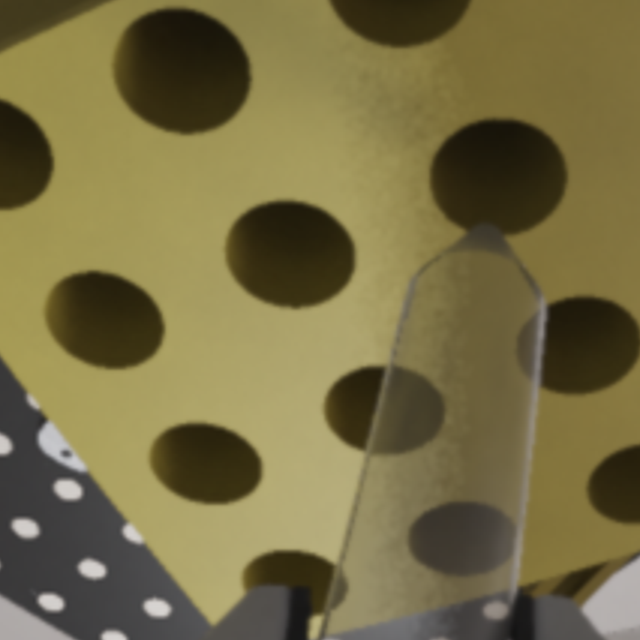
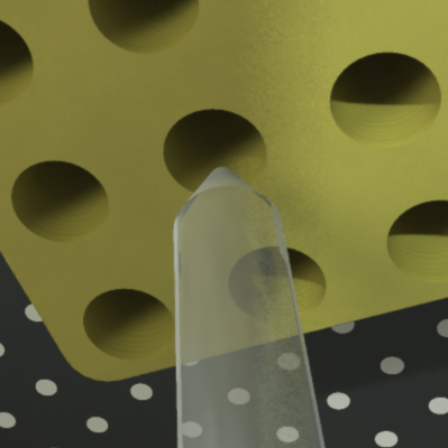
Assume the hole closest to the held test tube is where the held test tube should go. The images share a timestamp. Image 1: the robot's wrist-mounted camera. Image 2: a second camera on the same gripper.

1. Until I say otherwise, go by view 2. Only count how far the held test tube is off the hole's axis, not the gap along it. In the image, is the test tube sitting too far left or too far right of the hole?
Right
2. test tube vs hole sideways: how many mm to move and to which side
2 mm, left
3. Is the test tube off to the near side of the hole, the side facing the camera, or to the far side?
near
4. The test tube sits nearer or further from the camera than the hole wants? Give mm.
Nearer, 3 mm.
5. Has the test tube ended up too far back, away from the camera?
No
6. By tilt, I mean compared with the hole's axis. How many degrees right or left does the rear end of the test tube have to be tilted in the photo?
6° left.
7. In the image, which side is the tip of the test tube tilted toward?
Left
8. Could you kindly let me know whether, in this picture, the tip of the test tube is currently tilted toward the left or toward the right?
The tip is tilted toward the left.
